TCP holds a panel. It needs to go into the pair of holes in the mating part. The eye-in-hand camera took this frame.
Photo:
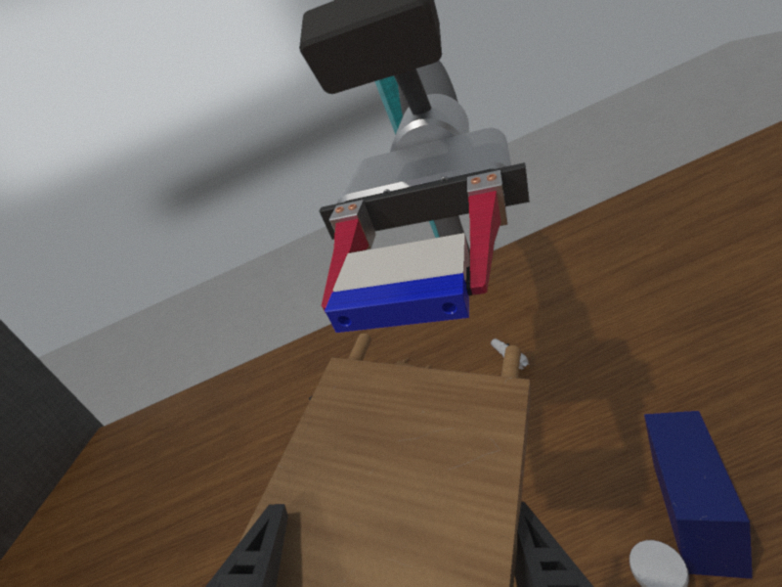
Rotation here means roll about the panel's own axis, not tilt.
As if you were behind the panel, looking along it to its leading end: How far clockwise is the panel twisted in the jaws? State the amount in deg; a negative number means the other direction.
-15
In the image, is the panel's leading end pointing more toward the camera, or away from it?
Away
